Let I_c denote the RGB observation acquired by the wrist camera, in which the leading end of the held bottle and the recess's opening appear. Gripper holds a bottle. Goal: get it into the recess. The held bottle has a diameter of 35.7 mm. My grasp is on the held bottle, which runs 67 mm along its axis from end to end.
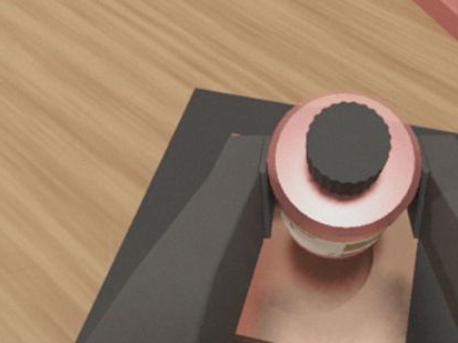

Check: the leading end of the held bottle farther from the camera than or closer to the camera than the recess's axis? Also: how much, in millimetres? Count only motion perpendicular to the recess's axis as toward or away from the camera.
Farther, 12 mm

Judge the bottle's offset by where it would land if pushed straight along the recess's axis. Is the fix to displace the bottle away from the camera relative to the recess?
No

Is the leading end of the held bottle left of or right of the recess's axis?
Right

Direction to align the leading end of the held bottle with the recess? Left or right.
Left

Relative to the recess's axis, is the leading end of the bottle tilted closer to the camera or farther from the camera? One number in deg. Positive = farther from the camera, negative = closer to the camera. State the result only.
17

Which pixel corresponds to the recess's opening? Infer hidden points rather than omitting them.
(307, 247)

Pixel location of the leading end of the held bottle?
(334, 204)

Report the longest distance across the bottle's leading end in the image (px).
94 px

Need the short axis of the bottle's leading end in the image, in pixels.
92 px

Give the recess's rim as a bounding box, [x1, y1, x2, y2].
[240, 189, 374, 314]

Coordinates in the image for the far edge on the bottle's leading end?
(335, 159)

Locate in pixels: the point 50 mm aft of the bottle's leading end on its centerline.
(343, 164)

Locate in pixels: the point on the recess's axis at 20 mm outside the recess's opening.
(305, 221)

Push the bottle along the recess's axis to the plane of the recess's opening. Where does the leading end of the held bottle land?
(334, 214)
